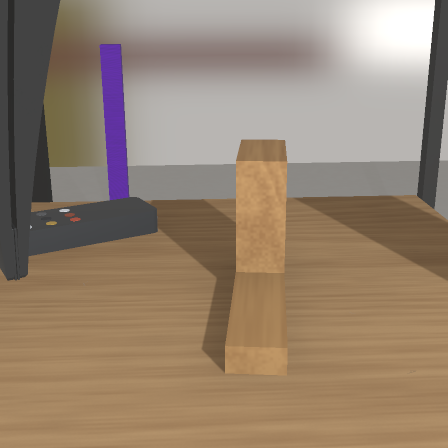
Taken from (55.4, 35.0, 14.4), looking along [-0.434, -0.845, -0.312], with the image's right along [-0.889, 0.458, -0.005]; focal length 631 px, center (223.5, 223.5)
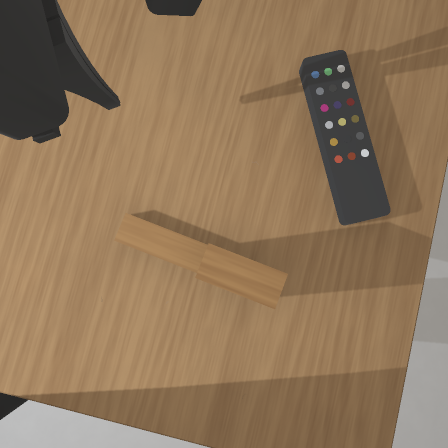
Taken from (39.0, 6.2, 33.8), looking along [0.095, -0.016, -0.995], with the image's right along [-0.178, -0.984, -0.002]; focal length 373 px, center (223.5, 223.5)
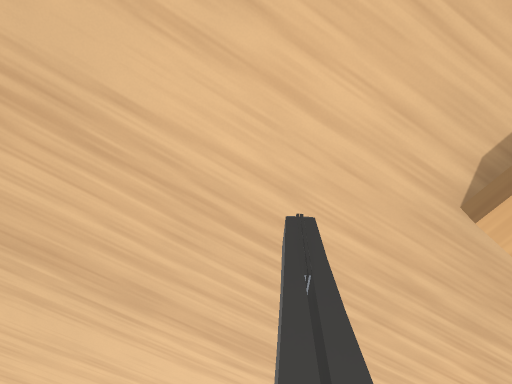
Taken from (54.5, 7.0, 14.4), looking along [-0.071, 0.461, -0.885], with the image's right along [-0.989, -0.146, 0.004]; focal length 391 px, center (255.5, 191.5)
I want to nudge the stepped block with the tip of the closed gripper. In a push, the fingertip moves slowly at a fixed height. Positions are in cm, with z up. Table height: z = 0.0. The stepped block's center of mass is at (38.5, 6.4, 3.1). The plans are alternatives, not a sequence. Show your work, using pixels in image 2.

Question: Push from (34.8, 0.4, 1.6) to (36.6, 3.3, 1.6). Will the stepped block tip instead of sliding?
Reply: Center of mass: (223, 267)
Path: (300, 297) to (263, 282)
The push is 1.6 cm up, and the edge of the base is 9.7 cm past the center of mass.
Tipping takes table friction over about 6.1, and most tables have less.
Answer: No.

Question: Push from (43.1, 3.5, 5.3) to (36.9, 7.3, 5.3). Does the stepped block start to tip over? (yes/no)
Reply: Center of mass: (223, 267)
Path: (249, 202) to (215, 291)
The push is 5.3 cm up, and the edge of the base is 1.3 cm past the center of mass.
Tipping takes table friction over about 0.2, and most tables have more.
Answer: yes

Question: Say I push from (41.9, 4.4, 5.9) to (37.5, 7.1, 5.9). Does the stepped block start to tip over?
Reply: Center of mass: (223, 267)
Path: (242, 218) to (217, 283)
The push is 5.9 cm up, and the edge of the base is 1.3 cm past the center of mass.
Tipping takes table friction over about 0.2, and most tables have more.
Answer: Yes
